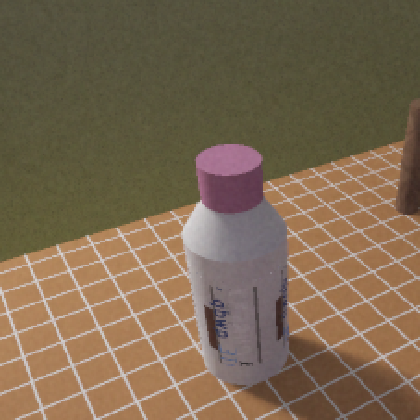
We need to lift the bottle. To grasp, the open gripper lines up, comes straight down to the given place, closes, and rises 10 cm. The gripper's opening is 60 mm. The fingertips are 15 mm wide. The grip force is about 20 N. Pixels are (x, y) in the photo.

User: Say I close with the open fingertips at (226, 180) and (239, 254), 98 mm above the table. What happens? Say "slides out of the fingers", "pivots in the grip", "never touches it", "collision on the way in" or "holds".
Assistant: holds
